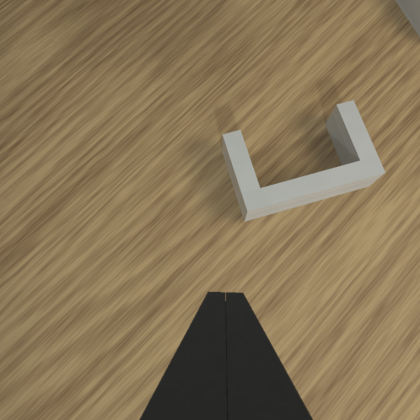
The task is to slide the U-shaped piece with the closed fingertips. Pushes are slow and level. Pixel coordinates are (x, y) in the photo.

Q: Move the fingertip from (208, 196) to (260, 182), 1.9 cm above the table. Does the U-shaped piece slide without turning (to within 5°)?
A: Yes.
